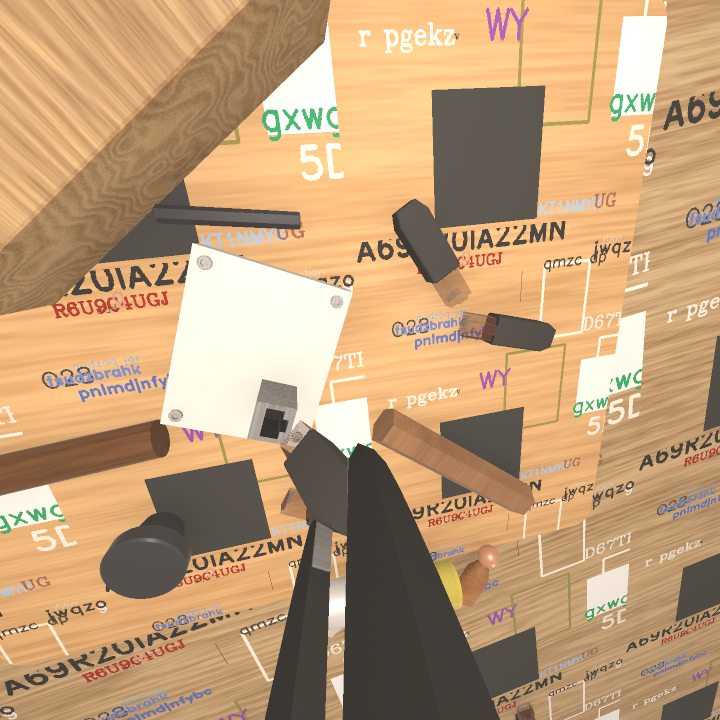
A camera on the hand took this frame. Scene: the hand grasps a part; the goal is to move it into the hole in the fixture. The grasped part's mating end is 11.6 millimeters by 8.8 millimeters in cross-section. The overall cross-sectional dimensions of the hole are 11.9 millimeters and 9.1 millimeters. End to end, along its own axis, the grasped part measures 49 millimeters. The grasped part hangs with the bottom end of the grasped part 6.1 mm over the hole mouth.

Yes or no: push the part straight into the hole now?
No. Tilt the part's rear end 15 deg left and 9 deg farther from the camera, pivoting on its tip. Twist it 28 deg counterclockwise, as seen from its rear end. Move the part 9.1 mm left and 1.9 mm closer to the camera. Then slide it straight in.
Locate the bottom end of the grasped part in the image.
x=296, y=437
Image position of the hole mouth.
x=272, y=423
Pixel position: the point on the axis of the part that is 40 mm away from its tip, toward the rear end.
x=339, y=494
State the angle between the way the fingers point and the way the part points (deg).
27 deg
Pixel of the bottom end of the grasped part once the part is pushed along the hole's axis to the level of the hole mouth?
x=296, y=428
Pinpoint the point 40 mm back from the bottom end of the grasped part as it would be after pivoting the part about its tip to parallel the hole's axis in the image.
x=297, y=519
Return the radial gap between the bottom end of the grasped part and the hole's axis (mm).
9.3 mm
